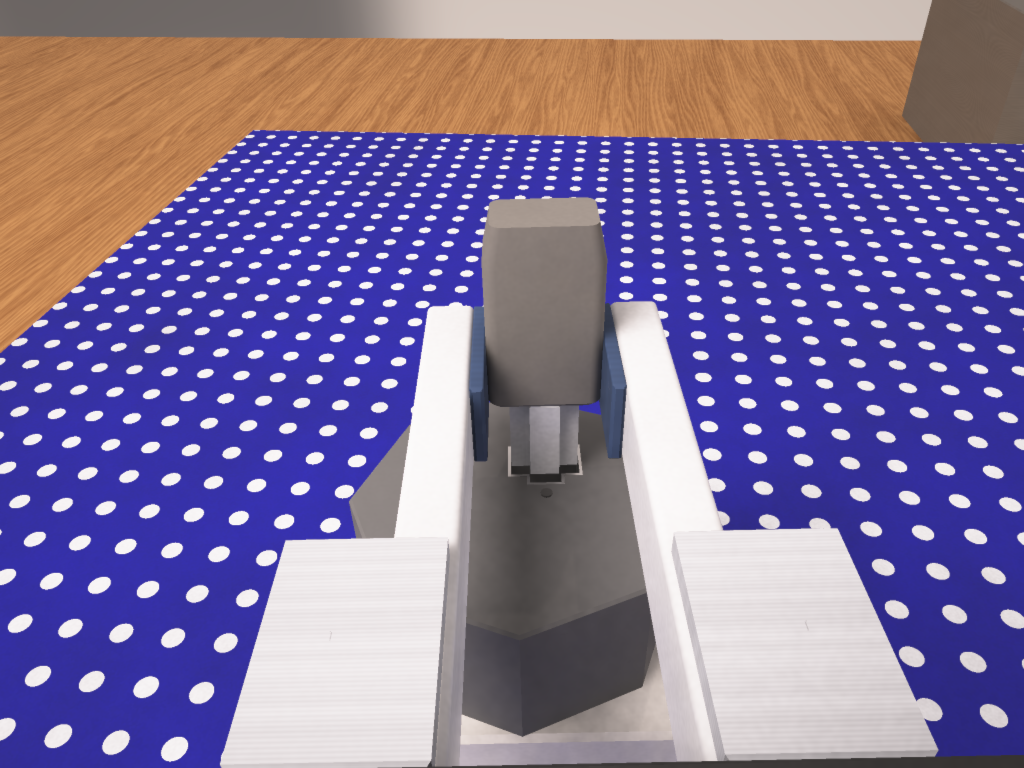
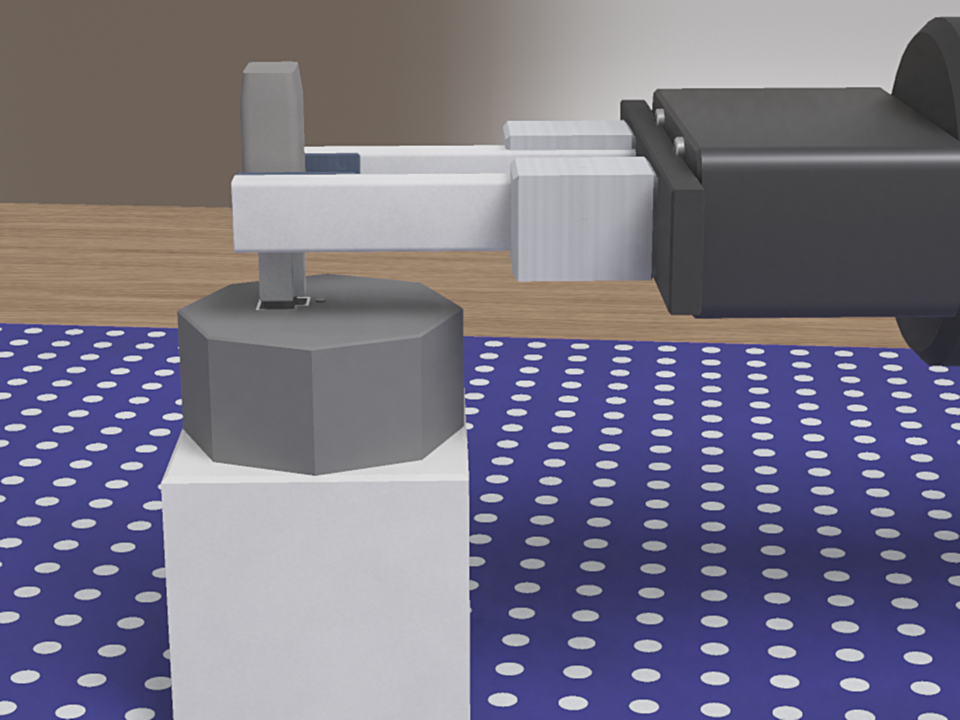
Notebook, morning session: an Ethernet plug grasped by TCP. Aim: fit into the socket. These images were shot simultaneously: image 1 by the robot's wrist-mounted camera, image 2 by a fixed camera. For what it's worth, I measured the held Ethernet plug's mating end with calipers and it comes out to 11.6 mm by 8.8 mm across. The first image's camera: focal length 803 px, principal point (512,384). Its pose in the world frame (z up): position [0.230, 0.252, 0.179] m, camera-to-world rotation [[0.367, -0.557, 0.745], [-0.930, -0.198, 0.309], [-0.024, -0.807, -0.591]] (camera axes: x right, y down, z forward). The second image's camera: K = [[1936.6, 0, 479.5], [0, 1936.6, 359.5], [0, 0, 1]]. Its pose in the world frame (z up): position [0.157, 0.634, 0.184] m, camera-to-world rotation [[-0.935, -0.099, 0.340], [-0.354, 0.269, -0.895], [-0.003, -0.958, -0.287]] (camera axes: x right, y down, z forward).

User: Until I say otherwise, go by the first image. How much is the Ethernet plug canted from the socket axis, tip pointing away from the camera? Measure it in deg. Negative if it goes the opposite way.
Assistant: 0

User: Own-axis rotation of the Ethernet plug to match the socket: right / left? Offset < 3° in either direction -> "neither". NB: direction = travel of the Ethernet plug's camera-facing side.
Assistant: neither
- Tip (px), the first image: (543,453)
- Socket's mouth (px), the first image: (544,460)
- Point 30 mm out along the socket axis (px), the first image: (544,318)
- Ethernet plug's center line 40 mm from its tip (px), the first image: (543,252)
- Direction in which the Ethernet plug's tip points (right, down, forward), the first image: [0.02, 0.81, 0.59]
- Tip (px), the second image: (278,294)
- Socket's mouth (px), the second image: (278,301)
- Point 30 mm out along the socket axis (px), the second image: (273,157)
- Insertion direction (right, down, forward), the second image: [0.00, 0.96, 0.29]
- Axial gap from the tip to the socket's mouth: 1.6 mm
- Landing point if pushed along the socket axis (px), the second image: (278,301)
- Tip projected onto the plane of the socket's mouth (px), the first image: (543,460)

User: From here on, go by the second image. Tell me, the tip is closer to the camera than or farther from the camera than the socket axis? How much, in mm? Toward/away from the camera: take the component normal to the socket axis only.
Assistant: Closer, 0.2 mm
